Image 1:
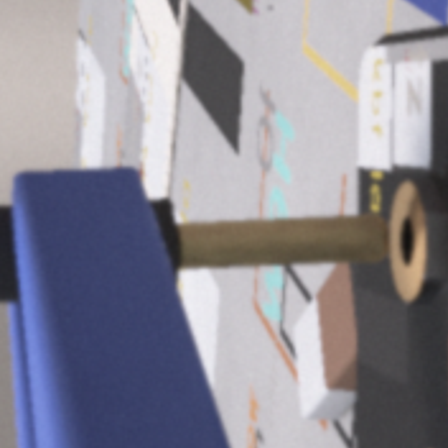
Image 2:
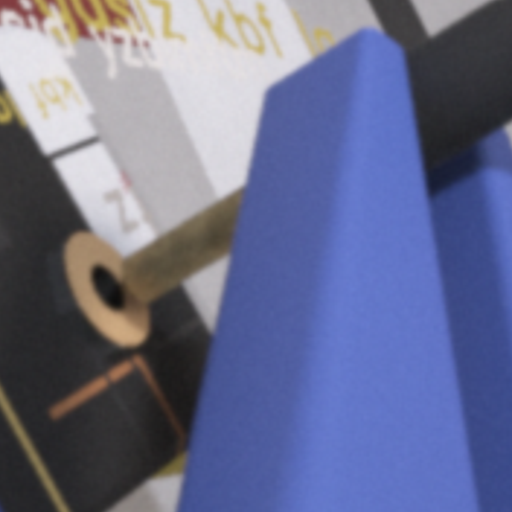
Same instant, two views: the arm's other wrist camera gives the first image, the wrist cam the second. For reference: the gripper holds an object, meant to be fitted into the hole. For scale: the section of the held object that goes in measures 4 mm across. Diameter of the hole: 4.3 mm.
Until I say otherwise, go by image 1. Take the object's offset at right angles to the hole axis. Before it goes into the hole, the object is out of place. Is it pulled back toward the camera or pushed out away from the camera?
Pulled back
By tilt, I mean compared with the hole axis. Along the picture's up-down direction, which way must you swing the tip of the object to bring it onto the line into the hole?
Downward
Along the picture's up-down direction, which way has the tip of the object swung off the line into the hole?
Upward
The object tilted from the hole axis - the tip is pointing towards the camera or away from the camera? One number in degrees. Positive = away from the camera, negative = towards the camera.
0
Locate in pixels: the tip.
(384, 237)
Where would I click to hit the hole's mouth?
(407, 241)
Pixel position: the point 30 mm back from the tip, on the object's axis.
(28, 252)
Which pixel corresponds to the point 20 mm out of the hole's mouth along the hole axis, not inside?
(170, 236)
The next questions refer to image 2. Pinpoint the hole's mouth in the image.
(107, 288)
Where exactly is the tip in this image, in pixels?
(132, 281)
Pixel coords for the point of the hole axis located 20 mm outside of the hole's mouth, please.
(303, 169)
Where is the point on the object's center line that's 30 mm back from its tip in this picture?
(430, 103)
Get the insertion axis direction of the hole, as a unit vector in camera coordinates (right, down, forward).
[-0.75, 0.53, 0.40]
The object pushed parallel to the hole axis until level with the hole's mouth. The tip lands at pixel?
(113, 294)
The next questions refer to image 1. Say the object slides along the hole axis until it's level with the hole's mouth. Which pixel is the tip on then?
(409, 238)
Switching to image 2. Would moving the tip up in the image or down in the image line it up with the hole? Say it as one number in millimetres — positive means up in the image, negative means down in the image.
0.6
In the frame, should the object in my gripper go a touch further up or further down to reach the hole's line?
up
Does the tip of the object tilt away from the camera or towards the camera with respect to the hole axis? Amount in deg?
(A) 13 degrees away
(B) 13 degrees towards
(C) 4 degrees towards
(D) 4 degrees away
D
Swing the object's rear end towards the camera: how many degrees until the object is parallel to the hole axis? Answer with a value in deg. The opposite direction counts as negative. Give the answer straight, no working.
-4
